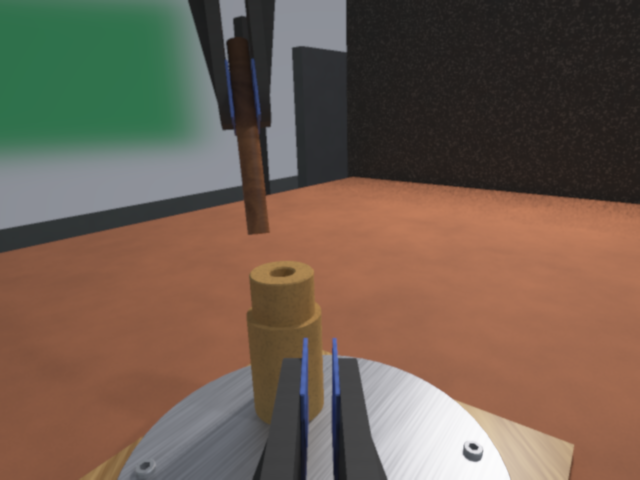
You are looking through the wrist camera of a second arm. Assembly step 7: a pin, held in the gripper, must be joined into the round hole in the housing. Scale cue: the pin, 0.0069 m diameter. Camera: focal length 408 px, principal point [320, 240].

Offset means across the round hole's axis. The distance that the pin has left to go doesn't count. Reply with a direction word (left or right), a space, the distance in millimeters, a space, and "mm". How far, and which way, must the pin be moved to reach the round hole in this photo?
right 6 mm

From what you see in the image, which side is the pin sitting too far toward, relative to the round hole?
The left

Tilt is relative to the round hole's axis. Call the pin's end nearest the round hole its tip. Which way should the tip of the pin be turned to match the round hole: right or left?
Left

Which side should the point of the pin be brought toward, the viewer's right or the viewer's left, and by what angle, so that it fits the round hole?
The viewer's left, 3°

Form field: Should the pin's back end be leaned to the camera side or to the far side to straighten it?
The back end should be leaned 18° to the camera side.

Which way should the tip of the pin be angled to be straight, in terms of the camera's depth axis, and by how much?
Away from the camera, 18°
